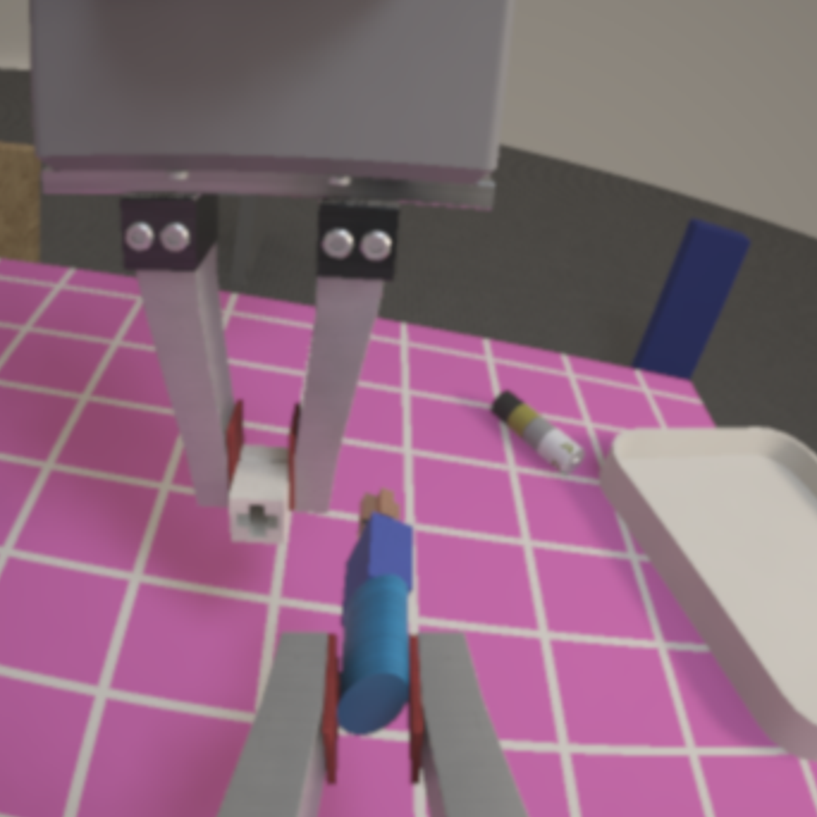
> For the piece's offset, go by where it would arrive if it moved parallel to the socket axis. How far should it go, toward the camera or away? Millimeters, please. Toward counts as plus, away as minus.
-12.4 mm
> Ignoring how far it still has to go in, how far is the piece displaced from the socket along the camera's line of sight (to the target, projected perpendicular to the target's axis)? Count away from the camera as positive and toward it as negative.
-12.4 mm
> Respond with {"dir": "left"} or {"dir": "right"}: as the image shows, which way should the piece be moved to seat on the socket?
{"dir": "left"}
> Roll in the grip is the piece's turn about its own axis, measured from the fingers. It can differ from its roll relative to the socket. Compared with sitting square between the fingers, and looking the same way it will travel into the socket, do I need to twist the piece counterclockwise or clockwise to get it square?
counterclockwise
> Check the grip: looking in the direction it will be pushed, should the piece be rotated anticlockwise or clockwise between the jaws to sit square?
It should be rotated anticlockwise between the jaws.
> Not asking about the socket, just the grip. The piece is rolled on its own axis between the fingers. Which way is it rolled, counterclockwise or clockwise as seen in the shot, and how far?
Clockwise, 23°
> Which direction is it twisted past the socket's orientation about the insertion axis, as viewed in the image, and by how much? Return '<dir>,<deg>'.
clockwise,19
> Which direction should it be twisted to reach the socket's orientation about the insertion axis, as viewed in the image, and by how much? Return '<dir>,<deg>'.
counterclockwise,19
